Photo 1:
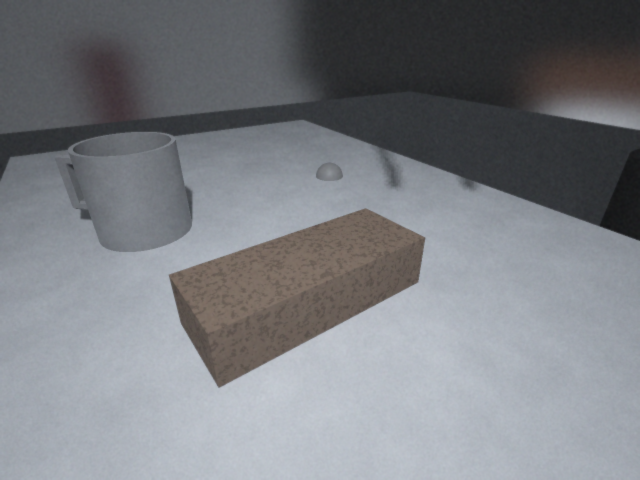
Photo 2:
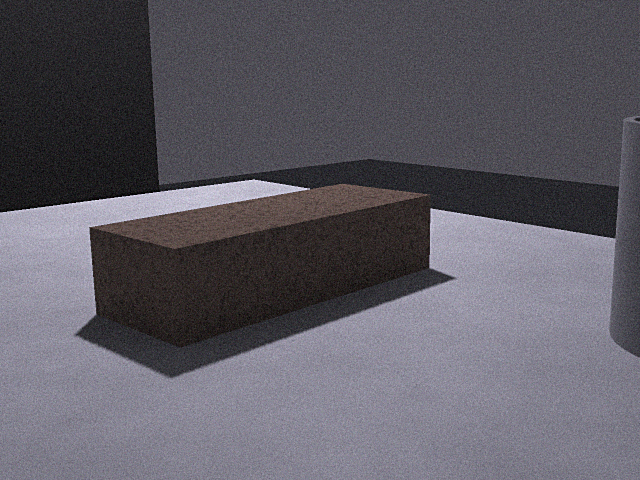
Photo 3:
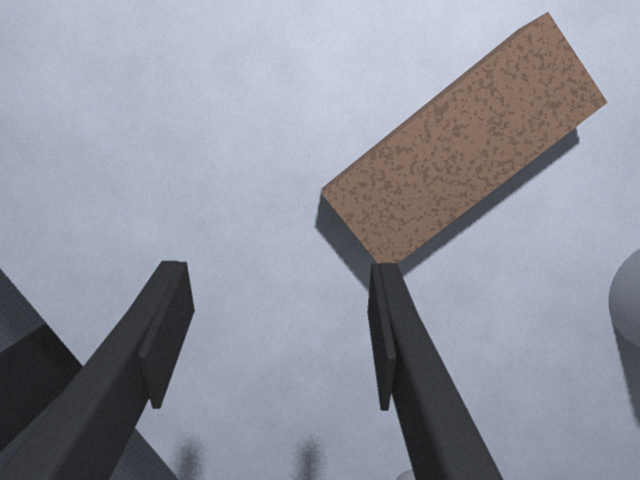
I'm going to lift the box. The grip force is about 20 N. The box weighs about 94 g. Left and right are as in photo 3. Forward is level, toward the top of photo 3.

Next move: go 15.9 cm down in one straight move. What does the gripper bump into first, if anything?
The box
